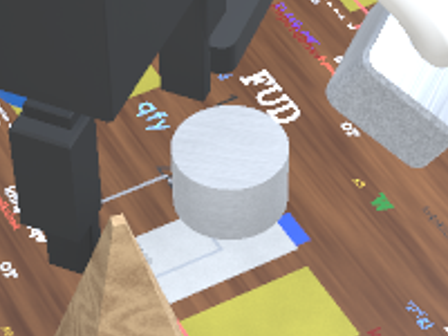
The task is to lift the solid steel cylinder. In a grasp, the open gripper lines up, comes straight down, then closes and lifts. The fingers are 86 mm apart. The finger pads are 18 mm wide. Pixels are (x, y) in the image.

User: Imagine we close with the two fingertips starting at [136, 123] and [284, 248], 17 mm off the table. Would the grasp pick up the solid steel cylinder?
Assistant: Yes.
